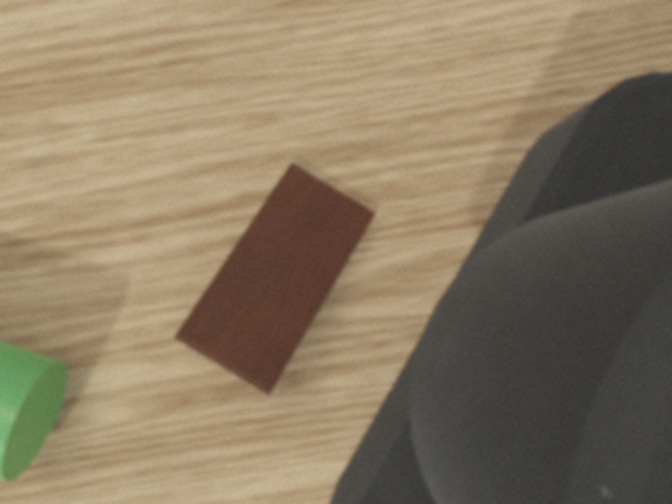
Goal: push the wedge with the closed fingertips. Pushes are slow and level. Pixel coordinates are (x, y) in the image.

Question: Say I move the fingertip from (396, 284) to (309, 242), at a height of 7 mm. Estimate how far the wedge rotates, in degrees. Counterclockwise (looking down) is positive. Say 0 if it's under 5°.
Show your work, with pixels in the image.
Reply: In the image, it goes mostly left.
The center of mass is at (267, 295).
The push's line passes above the center of mass.
Pushing left, above the center of mass, turns it counterclockwise.
Answer: 28
